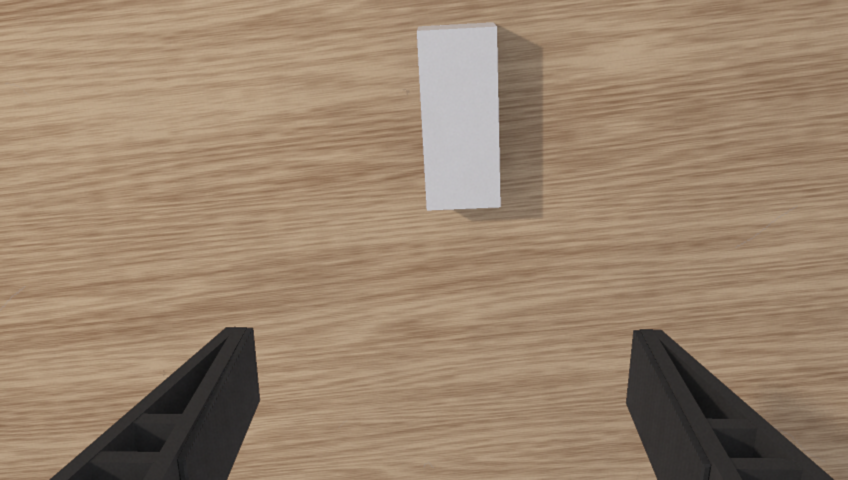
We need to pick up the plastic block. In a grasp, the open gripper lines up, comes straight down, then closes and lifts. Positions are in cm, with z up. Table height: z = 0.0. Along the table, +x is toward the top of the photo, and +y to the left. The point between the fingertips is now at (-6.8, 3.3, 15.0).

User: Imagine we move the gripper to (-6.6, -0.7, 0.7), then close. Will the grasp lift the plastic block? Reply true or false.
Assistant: false

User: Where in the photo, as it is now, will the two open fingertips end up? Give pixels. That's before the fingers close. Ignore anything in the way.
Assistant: (461, 159) and (649, 159)
